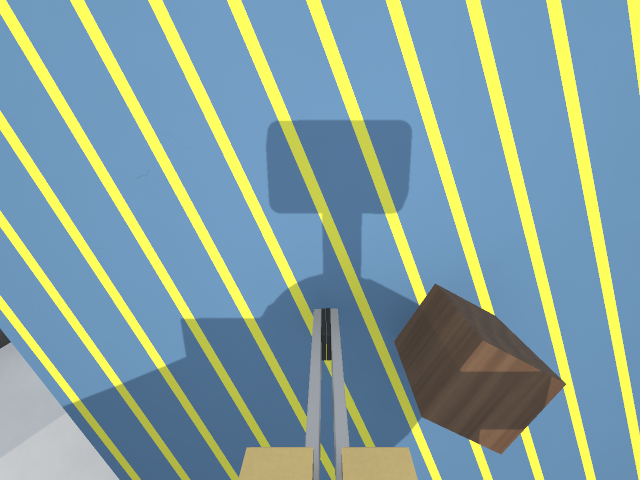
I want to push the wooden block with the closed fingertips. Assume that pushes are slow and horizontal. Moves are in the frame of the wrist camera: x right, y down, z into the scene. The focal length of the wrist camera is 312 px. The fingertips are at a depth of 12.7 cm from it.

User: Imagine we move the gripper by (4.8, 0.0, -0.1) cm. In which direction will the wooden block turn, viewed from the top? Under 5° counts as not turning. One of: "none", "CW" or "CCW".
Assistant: CW

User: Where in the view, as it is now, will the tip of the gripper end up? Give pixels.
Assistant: (445, 320)

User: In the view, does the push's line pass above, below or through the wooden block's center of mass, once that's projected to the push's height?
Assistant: Above it
